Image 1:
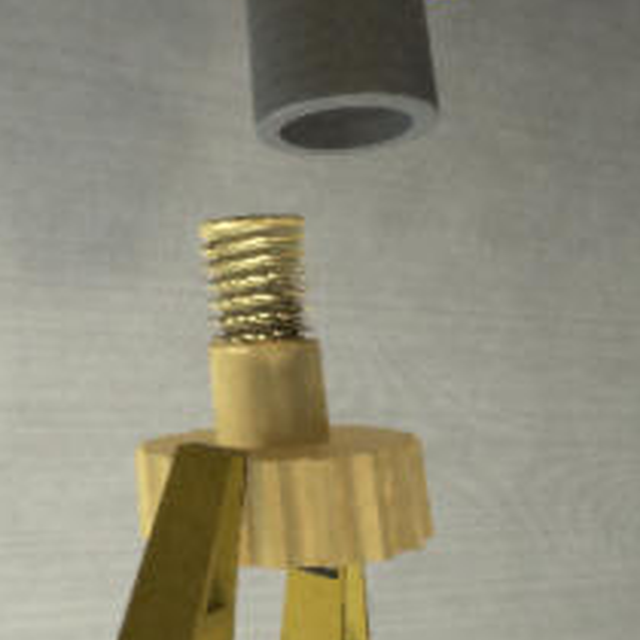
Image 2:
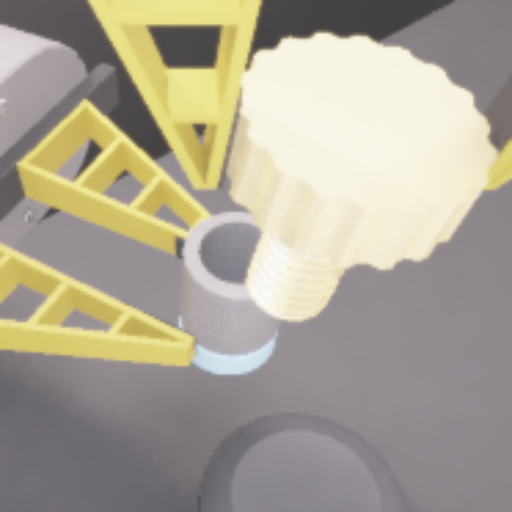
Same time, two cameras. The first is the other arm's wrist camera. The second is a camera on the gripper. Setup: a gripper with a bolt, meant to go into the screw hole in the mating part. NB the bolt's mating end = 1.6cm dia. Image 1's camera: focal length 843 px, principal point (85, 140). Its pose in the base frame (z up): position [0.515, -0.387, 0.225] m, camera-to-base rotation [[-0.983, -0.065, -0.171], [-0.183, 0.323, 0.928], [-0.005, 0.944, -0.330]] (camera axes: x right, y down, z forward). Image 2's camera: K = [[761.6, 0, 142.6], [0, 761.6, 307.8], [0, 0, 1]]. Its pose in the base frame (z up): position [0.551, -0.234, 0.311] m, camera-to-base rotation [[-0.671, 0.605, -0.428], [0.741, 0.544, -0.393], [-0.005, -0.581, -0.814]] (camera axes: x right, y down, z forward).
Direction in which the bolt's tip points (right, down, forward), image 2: [-0.12, 0.57, 0.81]
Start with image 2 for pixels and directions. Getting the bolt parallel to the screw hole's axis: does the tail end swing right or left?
Left
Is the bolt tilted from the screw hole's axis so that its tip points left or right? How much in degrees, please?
Left, 6.7°
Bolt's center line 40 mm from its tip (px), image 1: (280, 513)
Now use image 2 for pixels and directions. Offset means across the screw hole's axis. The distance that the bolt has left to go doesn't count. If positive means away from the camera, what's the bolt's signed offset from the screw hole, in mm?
-14.3 mm
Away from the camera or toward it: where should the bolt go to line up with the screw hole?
Away from it
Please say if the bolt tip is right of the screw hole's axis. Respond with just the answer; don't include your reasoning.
Yes
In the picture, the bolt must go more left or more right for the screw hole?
More left
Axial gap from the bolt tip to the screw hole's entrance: 9.3 mm
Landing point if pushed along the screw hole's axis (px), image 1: (247, 161)
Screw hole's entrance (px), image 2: (239, 252)
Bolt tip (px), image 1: (251, 221)
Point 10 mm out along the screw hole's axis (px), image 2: (244, 220)
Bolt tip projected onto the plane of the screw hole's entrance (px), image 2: (279, 316)
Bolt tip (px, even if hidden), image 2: (286, 288)
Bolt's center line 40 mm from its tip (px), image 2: (361, 126)
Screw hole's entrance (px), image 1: (345, 129)
